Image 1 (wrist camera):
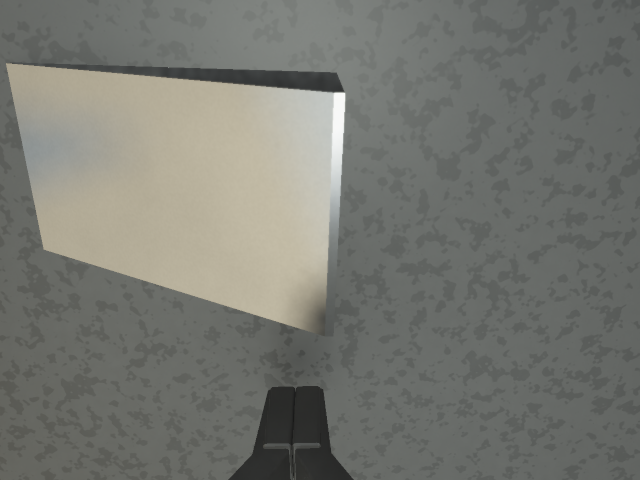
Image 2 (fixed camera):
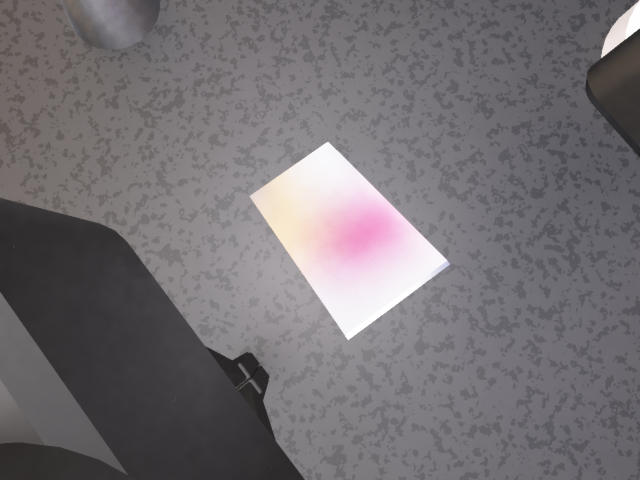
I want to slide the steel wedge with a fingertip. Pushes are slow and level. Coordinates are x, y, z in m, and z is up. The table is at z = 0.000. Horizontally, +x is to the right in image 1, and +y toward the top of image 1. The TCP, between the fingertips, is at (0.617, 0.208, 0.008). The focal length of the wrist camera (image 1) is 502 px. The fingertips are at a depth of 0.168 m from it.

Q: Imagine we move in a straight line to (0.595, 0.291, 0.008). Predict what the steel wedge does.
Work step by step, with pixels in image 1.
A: The push goes from (296, 404) to (211, 159).
In image 1, it goes mostly up.
The center of mass is at (216, 181). Projected to the push's height, it's at (221, 173).
The push's line passes through the center of mass.
Pushing up, through the center of mass, slides it with almost no turn.
Answer: It slides along with almost no turn.

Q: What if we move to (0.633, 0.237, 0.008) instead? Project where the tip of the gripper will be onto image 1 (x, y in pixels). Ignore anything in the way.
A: (345, 330)
